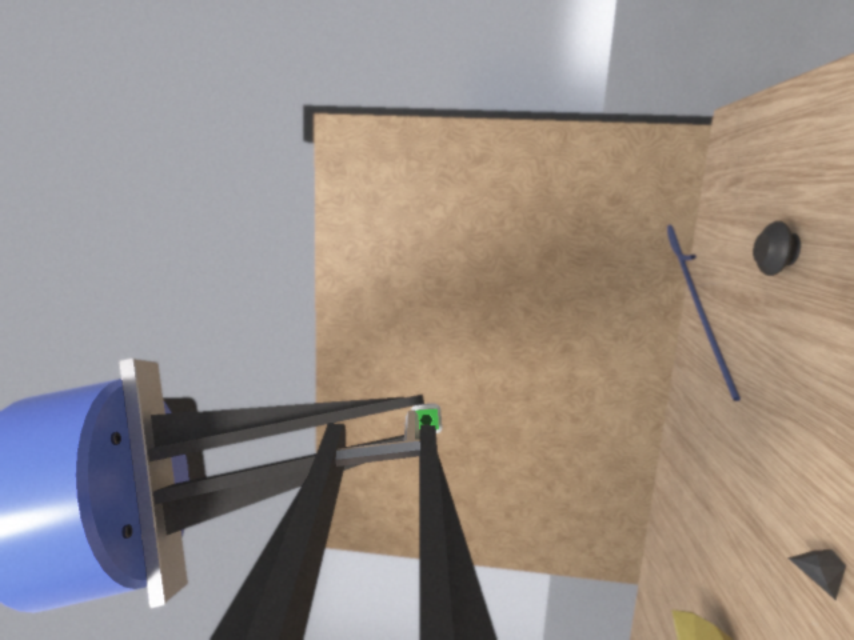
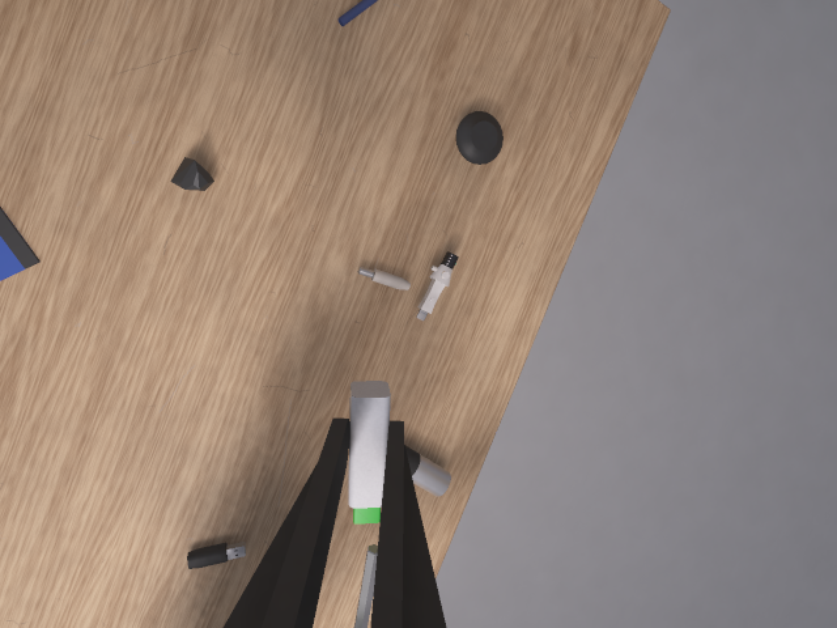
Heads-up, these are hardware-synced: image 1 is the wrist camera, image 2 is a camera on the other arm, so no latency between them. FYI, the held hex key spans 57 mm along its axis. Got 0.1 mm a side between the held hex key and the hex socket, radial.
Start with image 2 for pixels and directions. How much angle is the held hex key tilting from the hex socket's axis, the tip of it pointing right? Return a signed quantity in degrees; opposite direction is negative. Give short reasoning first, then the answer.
Tip at [374, 548]
20 mm back along its center line: [364, 603]
If it were straight, that would be at [372, 603]
The difference has a component of 7.6 px left
At about 3.27 px/mm, that's 7.6 / 3.27 = 2.3 mm
Its tail end leans asin(2.3 / 20) = 7° that way, so its tip points right
=> +7
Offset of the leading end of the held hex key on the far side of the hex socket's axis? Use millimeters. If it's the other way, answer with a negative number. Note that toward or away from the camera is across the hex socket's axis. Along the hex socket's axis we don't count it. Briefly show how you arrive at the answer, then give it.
Tip at [374, 548], hex socket at [366, 514]
Gap along the axis ≈ 8.1 mm
Pushed straight in, it lands at [375, 525]
Its miss has a component of 10.9 px to the near side
Scale that way ≈ 2.2 px/mm
Offset = 10.9 / 2.2 = 5.0 mm
=> -5.0
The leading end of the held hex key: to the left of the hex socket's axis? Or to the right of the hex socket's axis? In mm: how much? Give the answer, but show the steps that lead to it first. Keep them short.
Tip at [374, 548], hex socket at [366, 514]
Gap along the axis ≈ 8.1 mm
Pushed straight in, it lands at [375, 525]
Its miss has a component of 9.5 px right
Scale that way ≈ 3.37 px/mm
Offset = 9.5 / 3.37 = 2.8 mm
=> 2.8 mm right
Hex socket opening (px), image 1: [426, 420]
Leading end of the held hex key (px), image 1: [412, 415]
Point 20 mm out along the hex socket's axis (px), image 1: [427, 423]
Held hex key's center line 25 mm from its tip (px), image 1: [411, 427]
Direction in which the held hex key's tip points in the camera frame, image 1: [-0.03, 0.03, 1.00]
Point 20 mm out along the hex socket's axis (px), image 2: [364, 569]
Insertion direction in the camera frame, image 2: [0.05, -0.96, -0.26]
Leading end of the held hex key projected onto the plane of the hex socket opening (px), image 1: [412, 414]
